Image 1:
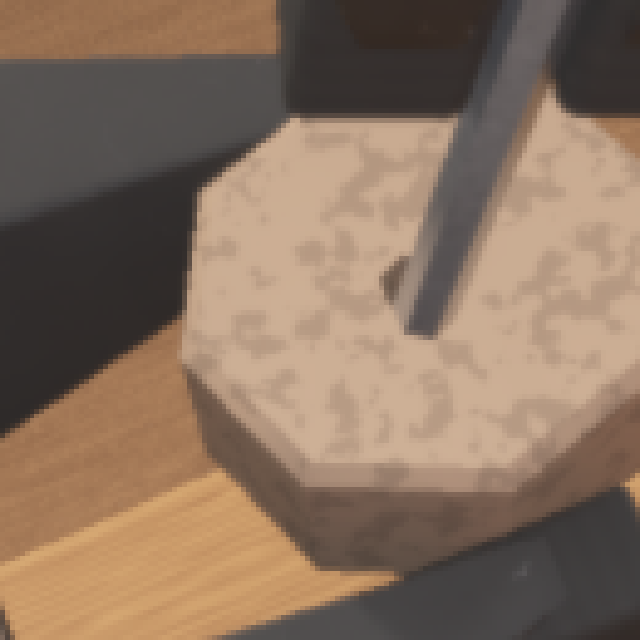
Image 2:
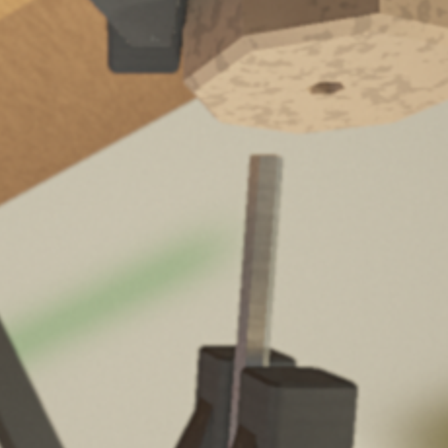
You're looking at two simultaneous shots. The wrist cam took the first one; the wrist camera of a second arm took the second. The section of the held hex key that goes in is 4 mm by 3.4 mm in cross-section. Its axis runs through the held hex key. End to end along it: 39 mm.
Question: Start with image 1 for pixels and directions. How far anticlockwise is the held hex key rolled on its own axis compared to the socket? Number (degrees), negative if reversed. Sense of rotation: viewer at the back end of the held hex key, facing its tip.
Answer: 1
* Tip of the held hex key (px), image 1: (422,315)
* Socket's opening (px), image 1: (412,282)
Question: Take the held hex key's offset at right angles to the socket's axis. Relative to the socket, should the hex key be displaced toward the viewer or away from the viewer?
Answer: Away from the viewer
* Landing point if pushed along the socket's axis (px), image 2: (264,83)
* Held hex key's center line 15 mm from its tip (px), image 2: (257,284)
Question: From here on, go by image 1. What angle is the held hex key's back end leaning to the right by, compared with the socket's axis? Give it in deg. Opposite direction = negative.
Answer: 12
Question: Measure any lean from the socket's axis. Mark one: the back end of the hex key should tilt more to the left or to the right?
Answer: left
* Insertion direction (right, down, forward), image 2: [0.00, -0.99, 0.13]
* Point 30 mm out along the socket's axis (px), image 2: (334,341)
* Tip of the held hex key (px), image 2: (266,155)
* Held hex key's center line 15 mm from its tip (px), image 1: (474,177)
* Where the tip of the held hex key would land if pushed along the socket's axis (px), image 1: (425,380)
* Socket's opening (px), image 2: (325,88)
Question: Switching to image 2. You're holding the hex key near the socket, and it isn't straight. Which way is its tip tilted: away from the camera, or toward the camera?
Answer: toward
